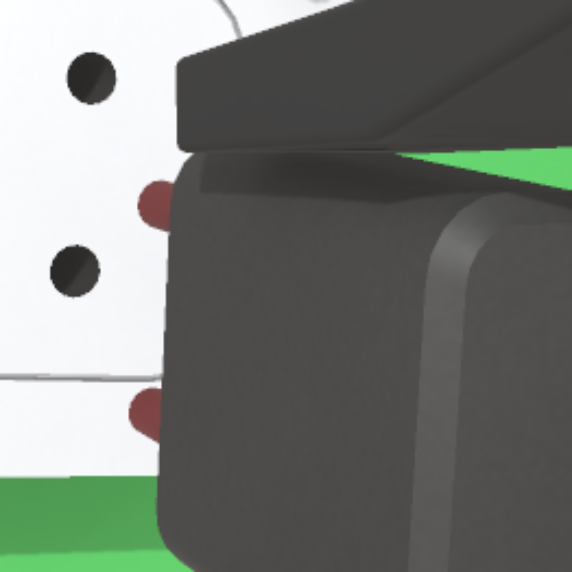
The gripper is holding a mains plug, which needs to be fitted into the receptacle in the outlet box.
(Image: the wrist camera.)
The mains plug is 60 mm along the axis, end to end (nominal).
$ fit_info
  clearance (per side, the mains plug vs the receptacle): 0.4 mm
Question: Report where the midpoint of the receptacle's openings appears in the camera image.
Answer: [83, 174]
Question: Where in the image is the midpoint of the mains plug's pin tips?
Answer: [153, 307]
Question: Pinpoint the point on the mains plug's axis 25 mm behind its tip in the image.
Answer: [281, 363]
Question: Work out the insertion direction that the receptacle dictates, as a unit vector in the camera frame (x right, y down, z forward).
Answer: [-0.50, -0.05, 0.87]
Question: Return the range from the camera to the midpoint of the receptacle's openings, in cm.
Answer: 18.0 cm
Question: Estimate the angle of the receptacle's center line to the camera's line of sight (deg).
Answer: 20.5 degrees
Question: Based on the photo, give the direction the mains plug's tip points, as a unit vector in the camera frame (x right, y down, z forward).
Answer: [-0.52, -0.12, 0.85]
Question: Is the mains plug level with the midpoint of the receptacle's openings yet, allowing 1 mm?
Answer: No
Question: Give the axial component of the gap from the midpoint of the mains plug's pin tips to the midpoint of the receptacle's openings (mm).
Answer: 16.3 mm
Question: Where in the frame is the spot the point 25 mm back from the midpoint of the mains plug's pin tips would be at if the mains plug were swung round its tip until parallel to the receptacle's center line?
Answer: [274, 343]
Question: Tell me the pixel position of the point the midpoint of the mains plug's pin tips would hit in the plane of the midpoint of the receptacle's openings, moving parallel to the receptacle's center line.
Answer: [89, 288]
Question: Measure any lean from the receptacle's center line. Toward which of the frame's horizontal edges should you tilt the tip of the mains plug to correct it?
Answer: Toward the bottom edge
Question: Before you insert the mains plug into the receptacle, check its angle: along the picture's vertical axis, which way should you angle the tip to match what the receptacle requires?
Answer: Down
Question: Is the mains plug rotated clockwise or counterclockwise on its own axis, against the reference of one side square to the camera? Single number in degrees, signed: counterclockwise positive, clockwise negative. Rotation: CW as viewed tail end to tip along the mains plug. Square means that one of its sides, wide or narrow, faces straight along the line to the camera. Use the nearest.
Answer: 23.8
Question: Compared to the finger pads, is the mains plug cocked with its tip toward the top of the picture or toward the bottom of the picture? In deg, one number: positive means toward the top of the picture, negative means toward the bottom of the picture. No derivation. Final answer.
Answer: 7.4
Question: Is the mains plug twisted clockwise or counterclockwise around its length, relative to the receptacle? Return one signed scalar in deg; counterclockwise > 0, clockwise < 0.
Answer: 4.2
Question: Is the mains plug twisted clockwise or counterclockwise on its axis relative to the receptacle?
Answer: Counterclockwise
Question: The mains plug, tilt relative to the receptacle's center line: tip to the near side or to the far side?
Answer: Near side
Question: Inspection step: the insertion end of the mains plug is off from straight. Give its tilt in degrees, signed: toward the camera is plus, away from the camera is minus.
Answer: 2.4°
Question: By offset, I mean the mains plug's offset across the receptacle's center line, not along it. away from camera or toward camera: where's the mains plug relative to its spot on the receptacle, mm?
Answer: away from camera, 3.3 mm
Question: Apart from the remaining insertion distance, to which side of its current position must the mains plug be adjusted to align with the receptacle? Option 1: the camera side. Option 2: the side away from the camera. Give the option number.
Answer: 1
